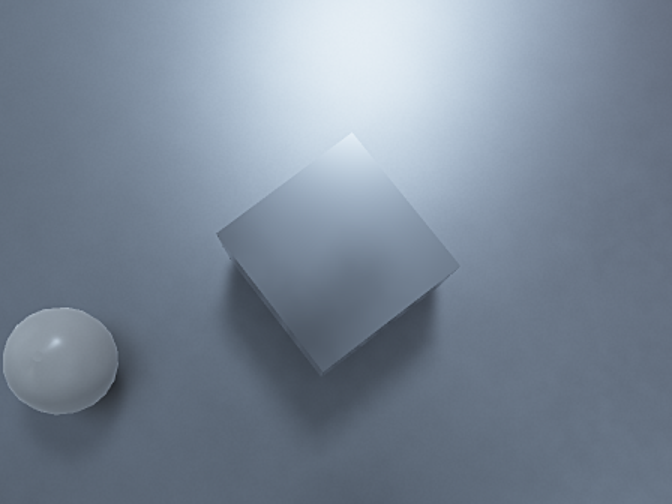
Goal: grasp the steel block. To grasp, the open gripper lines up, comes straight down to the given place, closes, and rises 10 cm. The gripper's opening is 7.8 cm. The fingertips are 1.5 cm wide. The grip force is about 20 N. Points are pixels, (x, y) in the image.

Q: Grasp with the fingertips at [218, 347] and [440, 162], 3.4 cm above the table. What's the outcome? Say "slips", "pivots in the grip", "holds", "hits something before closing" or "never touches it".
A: never touches it
